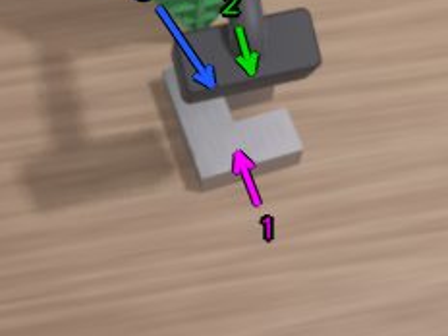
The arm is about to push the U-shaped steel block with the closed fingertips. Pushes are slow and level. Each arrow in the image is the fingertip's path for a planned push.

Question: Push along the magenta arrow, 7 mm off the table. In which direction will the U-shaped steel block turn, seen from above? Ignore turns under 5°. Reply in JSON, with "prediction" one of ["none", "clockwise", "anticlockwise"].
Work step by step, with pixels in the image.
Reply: The push goes from (257, 203) to (238, 154).
In the image, it goes mostly up.
The center of mass is at (227, 117).
The push's line passes through the center of mass.
Pushing up, through the center of mass, slides it with almost no turn.
Answer: {"prediction": "none"}
